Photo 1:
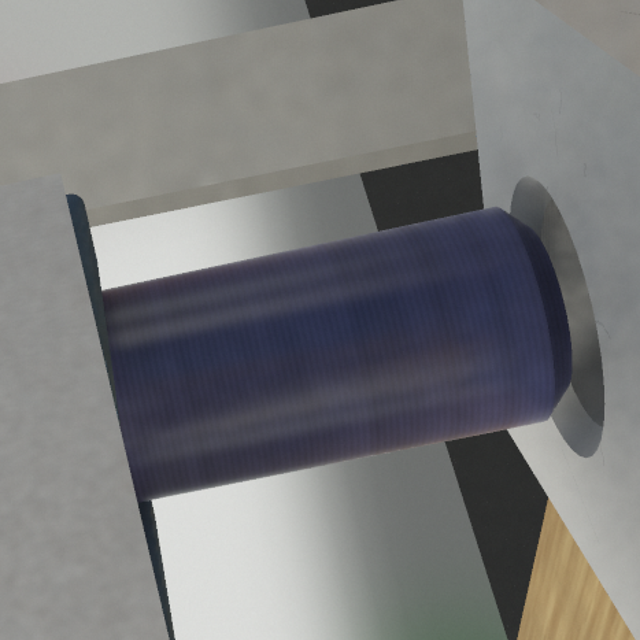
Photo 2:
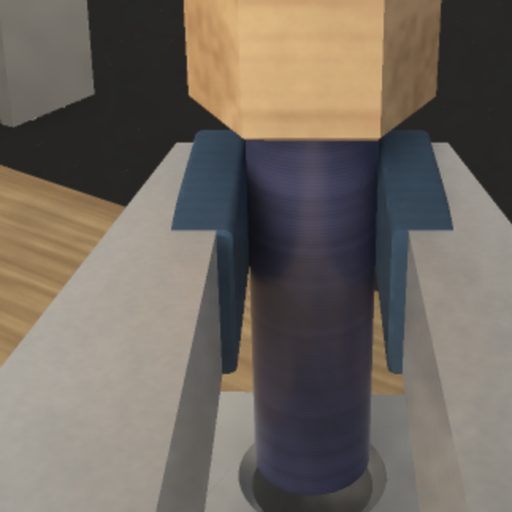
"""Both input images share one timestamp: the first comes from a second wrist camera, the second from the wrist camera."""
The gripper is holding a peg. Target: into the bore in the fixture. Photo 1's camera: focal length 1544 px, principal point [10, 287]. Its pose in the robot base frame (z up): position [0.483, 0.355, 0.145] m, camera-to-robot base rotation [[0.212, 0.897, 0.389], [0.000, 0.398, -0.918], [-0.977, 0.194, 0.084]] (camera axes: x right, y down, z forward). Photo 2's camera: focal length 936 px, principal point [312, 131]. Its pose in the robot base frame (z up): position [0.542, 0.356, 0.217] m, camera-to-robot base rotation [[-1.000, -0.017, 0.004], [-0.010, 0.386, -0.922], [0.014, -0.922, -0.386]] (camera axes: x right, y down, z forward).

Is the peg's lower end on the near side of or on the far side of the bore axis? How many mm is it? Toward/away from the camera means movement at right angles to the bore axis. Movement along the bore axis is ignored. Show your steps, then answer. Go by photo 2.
Photo 2: tip at [312, 462], bore at [312, 472]
Photo 1: tip at [543, 308], bore at [553, 316]
Let g be the gap along the axis, d the offset away from photo 2's camera, and s the offset to the right in photo 2
s ≈ -0.1 mm
In photo 2 it looks 1.4 mm out along the axis: 0.73 g + 0.68 d = 1.4
In photo 1 it looks 0.6 mm out along the axis: 0.97 g + 0.21 d - 0.11 s = 0.6
Solving: g = 0.2 mm, d = 1.8 mm
So: 1.8 mm to the far side
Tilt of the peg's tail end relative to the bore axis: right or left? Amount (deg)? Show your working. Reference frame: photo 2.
Tip at [312, 462]
50 mm back along its center line: [312, 166]
If it were straight, that would be at [317, 166]
The difference has a component of 5.4 px left
At about 7.55 px/mm, that's 5.4 / 7.55 = 0.7 mm
Its tail end leans asin(0.7 / 50) = 1° that way, so its tip points right
So: 1° left
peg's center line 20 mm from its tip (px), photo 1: [293, 360]
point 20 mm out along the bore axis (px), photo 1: [299, 365]
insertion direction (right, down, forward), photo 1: [0.98, -0.19, -0.08]
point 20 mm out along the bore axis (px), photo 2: [314, 363]
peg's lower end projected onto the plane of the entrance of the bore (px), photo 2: [312, 464]
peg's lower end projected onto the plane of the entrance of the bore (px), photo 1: [546, 308]
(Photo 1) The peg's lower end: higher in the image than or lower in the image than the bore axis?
higher
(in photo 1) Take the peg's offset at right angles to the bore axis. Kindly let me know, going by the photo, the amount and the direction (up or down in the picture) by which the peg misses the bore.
Up, 0.8 mm
